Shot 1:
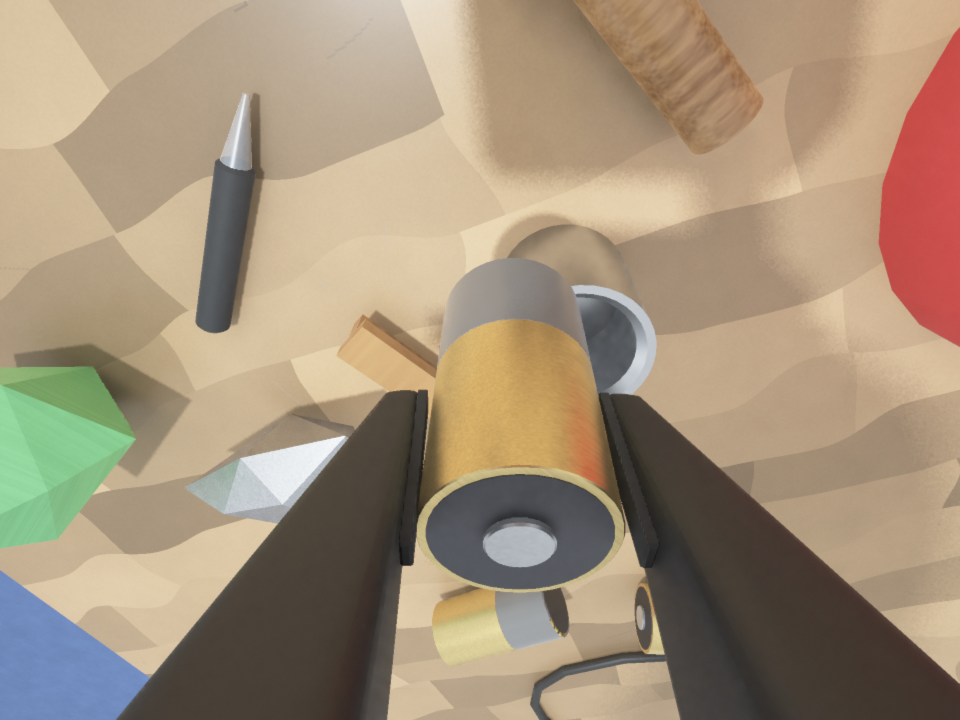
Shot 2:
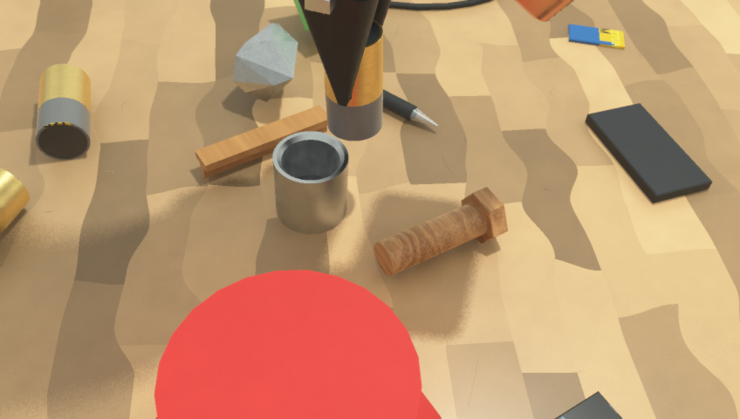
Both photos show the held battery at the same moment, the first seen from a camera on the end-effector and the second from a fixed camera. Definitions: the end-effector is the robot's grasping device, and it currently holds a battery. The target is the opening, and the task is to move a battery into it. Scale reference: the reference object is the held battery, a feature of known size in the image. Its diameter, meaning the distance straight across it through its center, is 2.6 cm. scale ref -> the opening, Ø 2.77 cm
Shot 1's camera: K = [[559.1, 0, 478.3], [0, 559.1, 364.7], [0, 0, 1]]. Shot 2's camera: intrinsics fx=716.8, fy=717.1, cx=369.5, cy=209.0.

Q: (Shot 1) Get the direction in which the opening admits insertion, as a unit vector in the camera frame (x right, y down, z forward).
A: [0.03, -0.57, 0.82]
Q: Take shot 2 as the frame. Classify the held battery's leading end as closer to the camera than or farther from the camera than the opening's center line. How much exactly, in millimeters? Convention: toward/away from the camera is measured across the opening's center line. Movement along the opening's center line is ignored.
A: Farther, 10.2 mm
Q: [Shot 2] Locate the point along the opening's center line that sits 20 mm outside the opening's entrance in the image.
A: (310, 124)
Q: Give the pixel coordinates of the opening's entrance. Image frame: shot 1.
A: (576, 355)
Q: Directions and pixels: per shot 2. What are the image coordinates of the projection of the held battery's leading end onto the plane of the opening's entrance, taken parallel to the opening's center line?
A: (354, 142)
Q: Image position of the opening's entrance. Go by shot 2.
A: (310, 156)
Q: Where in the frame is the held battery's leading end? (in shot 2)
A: (355, 123)
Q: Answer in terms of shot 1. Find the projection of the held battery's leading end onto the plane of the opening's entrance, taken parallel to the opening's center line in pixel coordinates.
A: (510, 288)
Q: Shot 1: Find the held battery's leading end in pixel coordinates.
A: (511, 317)
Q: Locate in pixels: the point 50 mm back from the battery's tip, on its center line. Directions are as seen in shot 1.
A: (519, 538)
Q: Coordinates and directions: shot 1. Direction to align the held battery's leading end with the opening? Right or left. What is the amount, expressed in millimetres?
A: Right, 12.4 mm
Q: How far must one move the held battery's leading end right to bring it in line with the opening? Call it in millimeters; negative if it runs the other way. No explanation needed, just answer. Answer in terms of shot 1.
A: 12.4
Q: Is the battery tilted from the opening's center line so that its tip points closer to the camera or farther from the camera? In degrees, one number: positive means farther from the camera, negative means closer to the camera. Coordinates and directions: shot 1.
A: -3
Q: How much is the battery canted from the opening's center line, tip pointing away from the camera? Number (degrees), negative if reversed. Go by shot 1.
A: -3
